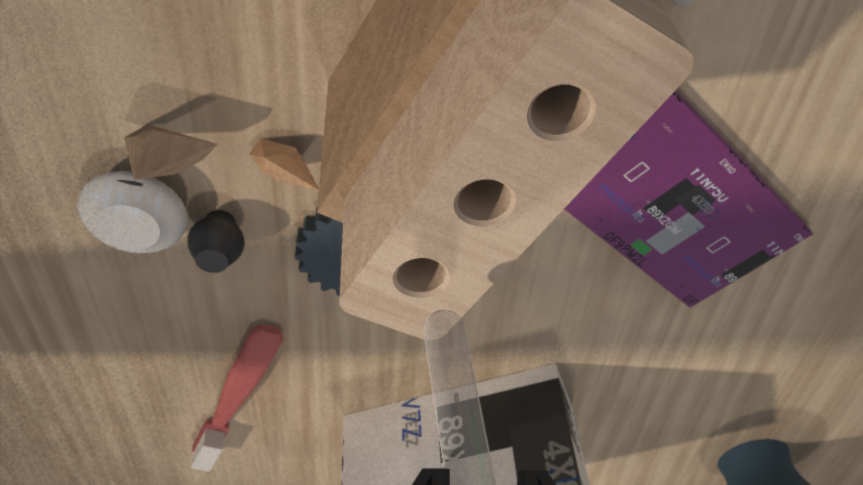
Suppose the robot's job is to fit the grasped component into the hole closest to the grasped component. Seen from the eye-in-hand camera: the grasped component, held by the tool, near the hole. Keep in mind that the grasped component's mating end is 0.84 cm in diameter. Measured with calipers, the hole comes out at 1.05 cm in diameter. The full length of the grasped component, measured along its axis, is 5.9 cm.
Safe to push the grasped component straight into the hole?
No. Tilt the grasped component's tail end 4° left and 2° to the near side, pivoting on its tip. Shift the grasped component 3.6 mm left and 1.6 mm to the near side. Then guide it straight in.
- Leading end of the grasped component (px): (441, 314)
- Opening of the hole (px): (421, 278)
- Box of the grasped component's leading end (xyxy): [432, 308, 450, 320]
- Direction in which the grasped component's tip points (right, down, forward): [-0.13, -0.71, 0.69]
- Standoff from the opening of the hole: 9.1 mm
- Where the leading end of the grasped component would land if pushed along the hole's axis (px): (438, 282)
